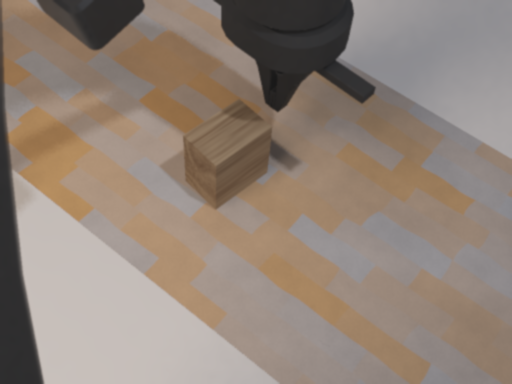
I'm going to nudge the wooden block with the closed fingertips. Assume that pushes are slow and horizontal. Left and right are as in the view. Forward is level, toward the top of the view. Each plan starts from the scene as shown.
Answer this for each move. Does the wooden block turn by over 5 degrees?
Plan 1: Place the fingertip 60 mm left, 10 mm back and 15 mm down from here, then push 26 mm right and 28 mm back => Yes
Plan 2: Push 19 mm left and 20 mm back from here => No
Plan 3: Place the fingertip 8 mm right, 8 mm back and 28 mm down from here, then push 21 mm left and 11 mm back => No
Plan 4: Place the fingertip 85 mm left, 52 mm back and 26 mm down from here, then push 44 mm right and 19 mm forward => No
